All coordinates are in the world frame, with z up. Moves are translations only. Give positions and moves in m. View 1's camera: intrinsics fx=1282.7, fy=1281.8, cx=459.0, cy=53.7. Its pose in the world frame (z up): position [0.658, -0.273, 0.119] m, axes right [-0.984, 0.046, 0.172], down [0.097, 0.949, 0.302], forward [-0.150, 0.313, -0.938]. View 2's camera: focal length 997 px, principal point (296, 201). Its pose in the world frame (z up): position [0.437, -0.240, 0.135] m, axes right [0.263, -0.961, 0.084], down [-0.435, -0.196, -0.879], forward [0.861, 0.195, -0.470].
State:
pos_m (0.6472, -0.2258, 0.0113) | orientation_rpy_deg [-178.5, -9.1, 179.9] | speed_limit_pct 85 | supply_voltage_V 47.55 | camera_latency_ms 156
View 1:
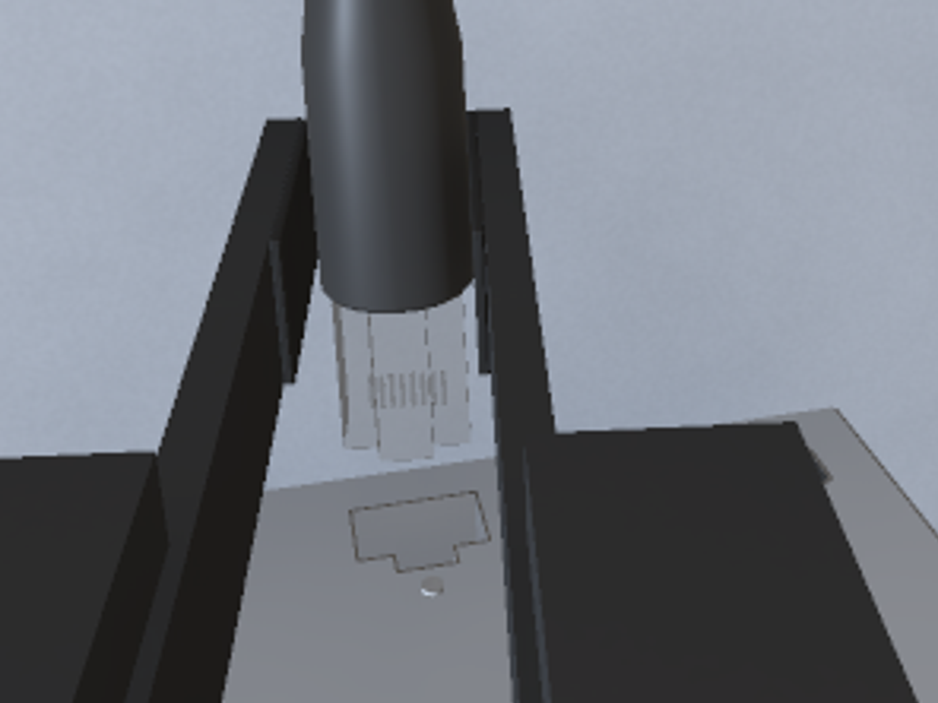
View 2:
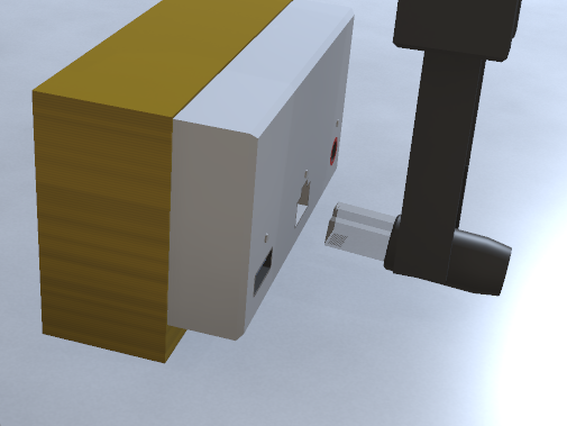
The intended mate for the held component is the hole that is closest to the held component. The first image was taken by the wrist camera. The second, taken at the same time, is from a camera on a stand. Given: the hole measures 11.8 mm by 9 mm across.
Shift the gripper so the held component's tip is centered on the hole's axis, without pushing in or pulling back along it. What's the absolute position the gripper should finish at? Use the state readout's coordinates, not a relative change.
(0.6472, -0.2258, 0.0154)
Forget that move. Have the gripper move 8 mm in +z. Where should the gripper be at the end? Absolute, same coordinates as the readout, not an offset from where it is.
(0.6472, -0.2258, 0.0193)
